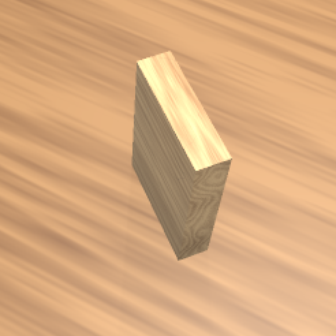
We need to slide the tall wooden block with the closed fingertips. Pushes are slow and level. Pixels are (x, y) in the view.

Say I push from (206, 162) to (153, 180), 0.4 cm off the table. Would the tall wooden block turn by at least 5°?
Yes
